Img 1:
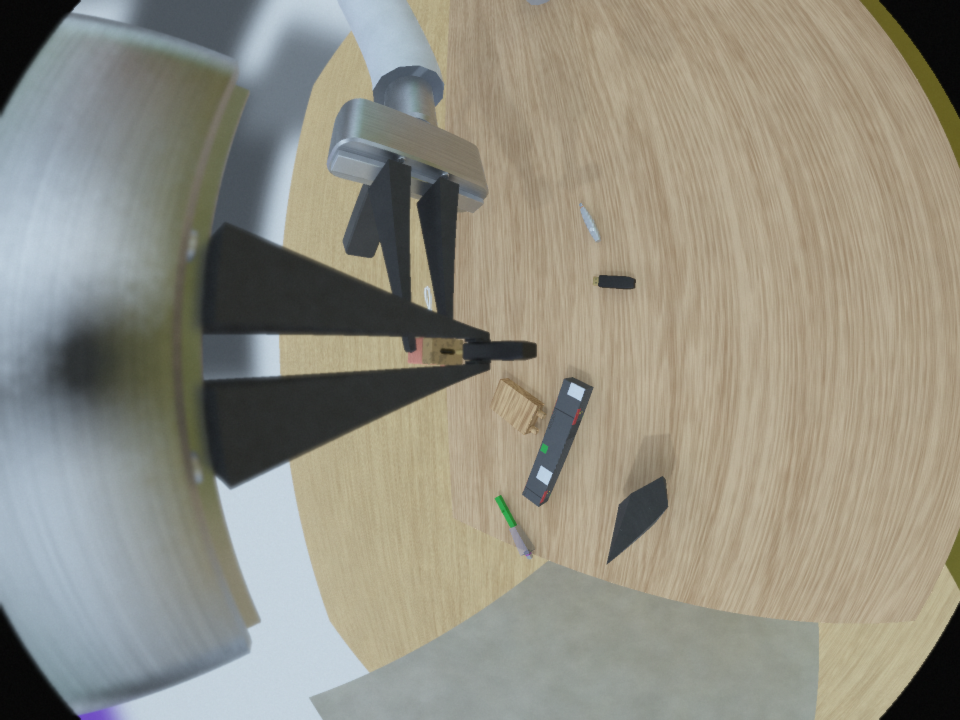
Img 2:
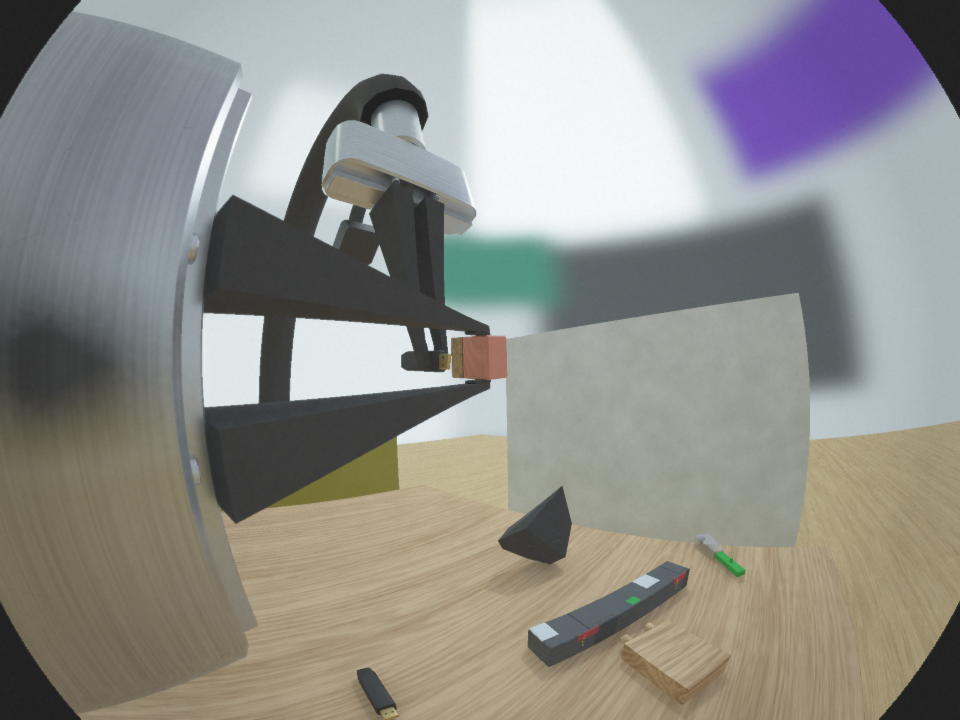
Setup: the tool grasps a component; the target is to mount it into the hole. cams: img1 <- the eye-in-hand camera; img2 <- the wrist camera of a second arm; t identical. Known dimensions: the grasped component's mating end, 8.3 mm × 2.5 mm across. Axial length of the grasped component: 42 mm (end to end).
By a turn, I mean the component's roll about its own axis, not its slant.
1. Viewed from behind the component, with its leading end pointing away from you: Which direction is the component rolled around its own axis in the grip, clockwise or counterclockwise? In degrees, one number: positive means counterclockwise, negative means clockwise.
-0.6
